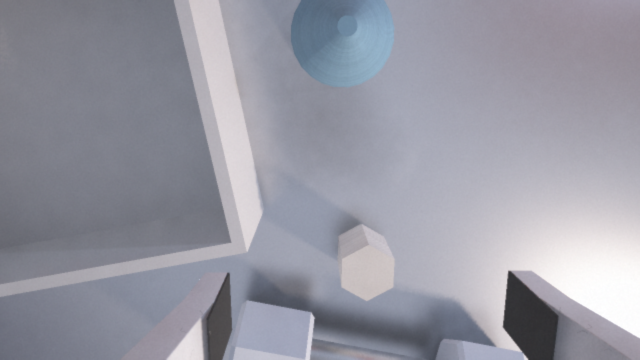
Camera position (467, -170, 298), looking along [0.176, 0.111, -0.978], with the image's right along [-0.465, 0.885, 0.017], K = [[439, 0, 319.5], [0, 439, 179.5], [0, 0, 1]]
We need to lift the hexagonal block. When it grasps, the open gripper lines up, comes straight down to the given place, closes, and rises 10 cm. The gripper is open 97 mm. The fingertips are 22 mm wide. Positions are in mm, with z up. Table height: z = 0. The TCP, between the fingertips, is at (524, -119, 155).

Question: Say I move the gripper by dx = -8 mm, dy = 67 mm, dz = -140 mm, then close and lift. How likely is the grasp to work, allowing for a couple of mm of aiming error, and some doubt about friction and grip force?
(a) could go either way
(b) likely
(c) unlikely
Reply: c

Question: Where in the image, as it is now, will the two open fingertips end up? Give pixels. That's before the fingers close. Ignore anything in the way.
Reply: (363, 233) and (505, 232)
